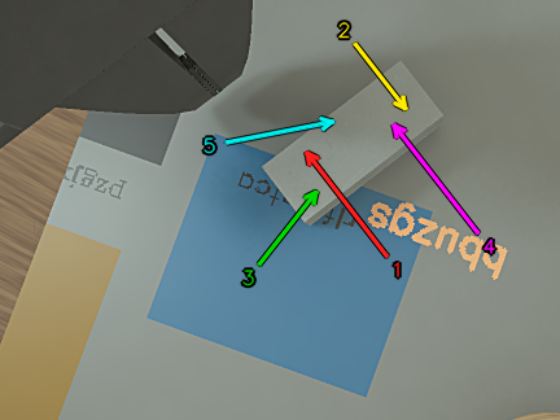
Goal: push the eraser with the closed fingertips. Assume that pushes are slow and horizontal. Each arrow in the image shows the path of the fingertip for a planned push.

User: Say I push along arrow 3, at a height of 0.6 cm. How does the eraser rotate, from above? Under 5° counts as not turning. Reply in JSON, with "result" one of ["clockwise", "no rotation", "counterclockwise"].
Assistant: {"result": "no rotation"}
